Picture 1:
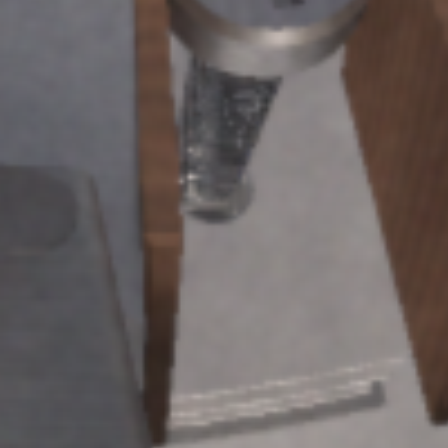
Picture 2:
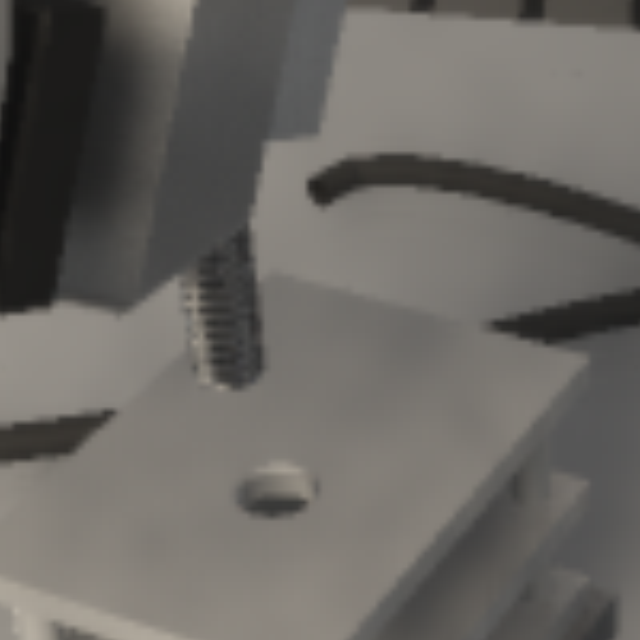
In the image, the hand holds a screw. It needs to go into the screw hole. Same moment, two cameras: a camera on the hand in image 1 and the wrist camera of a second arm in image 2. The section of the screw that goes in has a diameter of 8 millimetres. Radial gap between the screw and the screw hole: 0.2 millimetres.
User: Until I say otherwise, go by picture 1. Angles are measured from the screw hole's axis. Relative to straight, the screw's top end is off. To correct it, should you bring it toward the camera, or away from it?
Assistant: away
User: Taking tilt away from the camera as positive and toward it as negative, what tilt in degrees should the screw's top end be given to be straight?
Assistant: +2.1°
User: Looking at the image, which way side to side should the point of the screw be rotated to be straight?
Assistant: Right
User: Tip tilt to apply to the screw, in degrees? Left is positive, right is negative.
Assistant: -2.1°
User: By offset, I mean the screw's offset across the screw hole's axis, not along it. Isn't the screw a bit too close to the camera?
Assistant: Yes
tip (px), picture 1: (206, 169)
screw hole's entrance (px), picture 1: (214, 188)
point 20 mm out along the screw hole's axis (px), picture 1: (225, 132)
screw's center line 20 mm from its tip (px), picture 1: (223, 110)
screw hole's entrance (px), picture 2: (275, 490)
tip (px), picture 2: (229, 370)
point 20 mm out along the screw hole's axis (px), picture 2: (261, 340)
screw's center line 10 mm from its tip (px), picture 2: (220, 294)
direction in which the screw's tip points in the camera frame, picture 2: [0.00, 0.78, 0.63]
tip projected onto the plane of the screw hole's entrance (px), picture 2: (242, 499)
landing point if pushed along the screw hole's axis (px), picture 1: (198, 213)
